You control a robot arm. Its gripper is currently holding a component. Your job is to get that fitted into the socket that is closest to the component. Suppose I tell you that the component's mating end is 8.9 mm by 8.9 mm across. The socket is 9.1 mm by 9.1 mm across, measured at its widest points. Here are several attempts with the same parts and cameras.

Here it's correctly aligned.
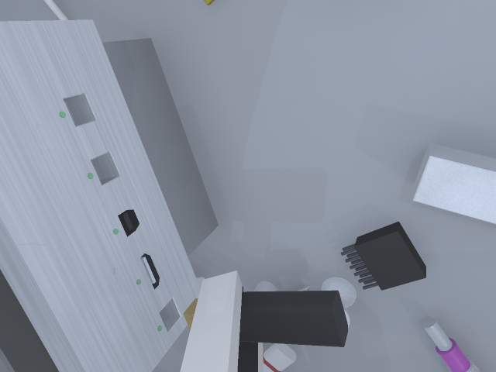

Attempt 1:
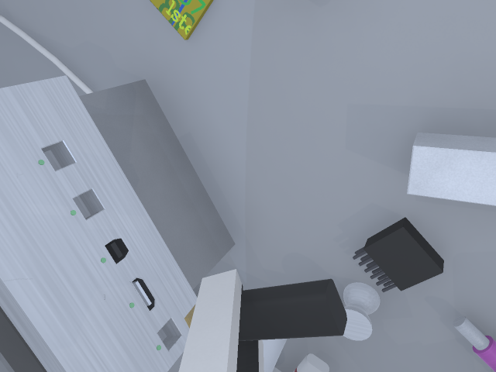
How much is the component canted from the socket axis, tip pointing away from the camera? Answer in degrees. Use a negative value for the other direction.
-7

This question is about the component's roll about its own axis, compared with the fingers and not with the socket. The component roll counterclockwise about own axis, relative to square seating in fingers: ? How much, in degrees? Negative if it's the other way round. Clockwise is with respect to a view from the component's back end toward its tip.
0

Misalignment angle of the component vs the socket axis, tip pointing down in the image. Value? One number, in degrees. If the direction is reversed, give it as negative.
-1
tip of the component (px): (194, 319)
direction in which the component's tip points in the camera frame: [-0.84, 0.24, 0.49]

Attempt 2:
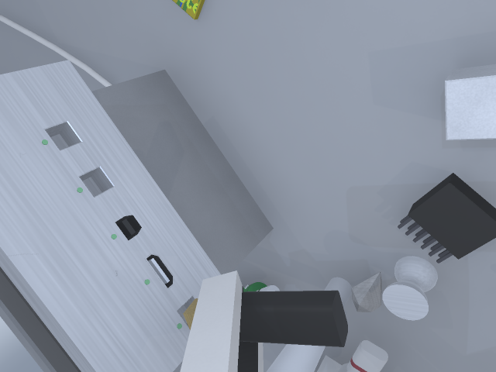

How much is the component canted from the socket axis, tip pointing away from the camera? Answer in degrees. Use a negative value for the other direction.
-20

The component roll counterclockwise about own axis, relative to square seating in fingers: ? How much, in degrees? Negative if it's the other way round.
0

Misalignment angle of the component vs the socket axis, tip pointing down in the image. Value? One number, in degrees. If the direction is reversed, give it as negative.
-12
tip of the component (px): (192, 315)
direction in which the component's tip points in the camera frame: [-0.88, 0.13, 0.46]
